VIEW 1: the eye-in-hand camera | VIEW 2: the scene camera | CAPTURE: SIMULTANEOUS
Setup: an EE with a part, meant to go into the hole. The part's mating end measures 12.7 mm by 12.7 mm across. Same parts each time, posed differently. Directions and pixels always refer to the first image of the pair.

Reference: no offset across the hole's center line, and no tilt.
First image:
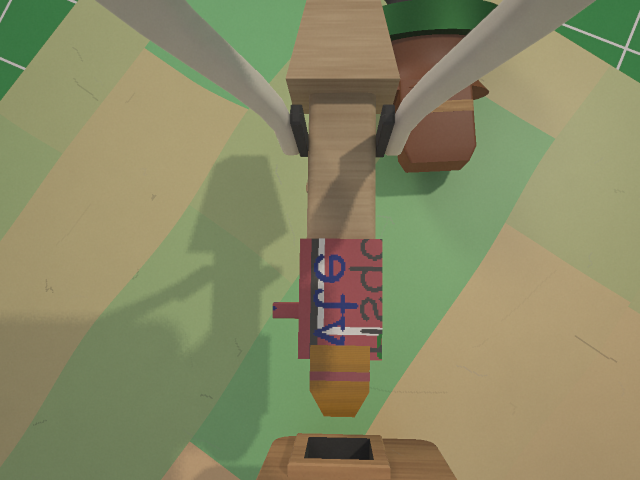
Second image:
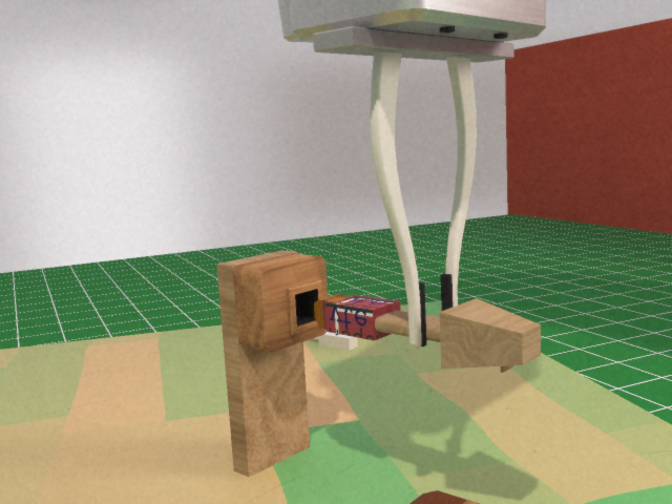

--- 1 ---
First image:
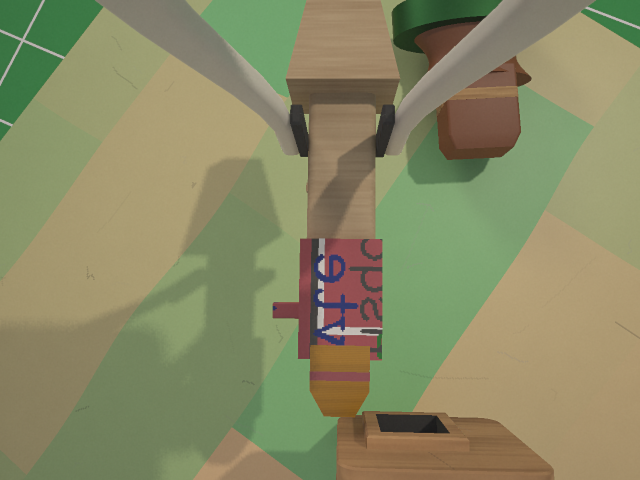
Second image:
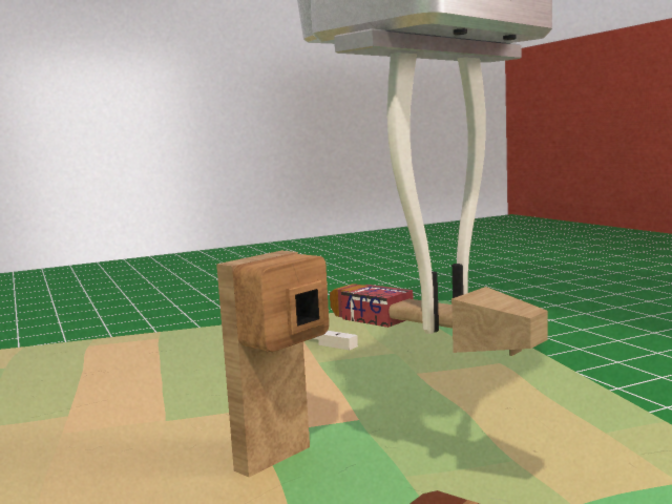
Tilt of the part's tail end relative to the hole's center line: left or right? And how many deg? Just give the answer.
0°
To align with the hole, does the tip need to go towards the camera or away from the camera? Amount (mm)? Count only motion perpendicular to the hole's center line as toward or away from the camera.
2.1 mm away
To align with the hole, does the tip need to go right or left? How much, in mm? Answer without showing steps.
15.8 mm right
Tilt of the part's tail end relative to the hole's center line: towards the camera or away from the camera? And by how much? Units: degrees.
0°
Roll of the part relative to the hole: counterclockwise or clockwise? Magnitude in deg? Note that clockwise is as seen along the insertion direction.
0°
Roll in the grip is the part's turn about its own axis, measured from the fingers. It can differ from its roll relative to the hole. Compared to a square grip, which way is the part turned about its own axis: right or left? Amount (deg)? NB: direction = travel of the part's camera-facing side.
0°
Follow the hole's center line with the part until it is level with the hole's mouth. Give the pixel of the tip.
(339, 422)

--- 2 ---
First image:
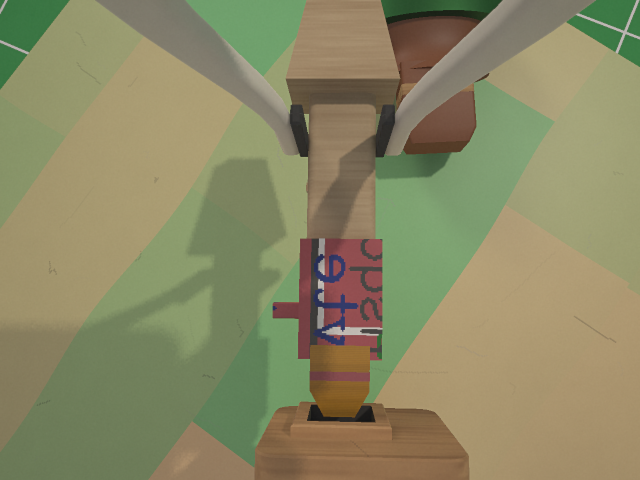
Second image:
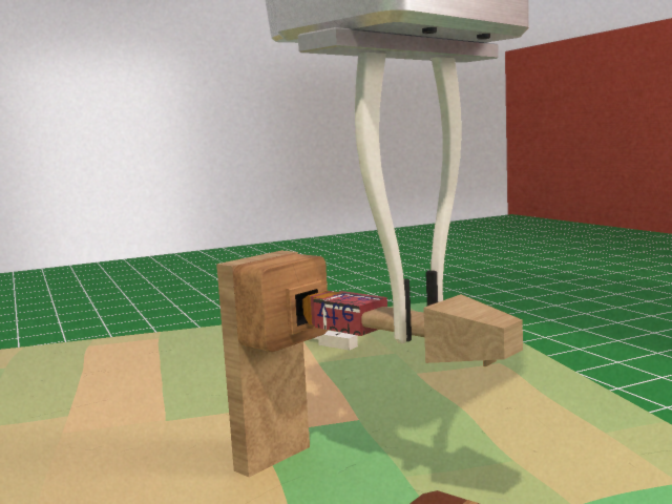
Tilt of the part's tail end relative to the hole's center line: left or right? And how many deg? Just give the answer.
0°
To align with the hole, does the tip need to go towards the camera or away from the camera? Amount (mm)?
0.7 mm away
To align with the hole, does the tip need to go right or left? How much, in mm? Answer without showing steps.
0.4 mm right
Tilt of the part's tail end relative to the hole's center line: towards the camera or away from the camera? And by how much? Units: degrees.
0°
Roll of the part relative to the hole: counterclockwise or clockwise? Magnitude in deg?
0°
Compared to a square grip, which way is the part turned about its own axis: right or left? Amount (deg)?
0°
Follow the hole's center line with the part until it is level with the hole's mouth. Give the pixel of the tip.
(339, 413)
